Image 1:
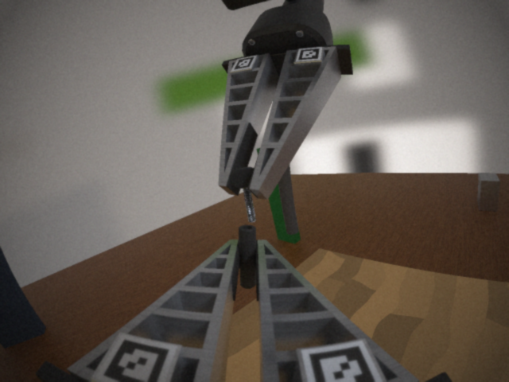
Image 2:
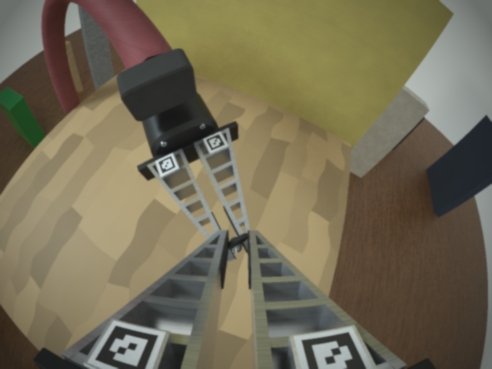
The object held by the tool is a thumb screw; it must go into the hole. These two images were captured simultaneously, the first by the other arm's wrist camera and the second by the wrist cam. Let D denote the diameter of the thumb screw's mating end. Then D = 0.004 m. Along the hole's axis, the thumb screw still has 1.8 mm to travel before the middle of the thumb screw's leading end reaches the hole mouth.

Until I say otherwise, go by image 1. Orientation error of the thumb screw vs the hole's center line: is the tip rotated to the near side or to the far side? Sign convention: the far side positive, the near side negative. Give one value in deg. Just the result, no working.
+7

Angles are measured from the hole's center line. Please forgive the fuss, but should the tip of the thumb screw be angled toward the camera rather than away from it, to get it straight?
Yes

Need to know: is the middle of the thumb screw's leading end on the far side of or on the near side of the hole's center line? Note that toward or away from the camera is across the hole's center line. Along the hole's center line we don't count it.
far side

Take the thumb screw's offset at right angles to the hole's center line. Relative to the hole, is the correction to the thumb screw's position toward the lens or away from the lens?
Toward the lens

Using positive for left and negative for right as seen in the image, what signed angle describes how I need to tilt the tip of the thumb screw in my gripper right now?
9°
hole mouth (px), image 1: x=247, y=227
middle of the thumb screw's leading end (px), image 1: x=252, y=221
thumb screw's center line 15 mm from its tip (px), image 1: x=247, y=193
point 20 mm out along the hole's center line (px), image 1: x=246, y=187
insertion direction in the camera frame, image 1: [0.00, 0.98, 0.20]
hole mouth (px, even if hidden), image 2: x=235, y=243
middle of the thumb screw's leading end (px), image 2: x=235, y=251
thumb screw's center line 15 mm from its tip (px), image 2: x=236, y=245
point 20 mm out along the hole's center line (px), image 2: x=234, y=239
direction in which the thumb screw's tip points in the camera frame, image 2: [-0.10, 0.53, 0.85]
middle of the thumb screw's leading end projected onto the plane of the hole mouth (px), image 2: x=235, y=251
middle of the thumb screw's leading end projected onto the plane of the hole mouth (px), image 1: x=252, y=224
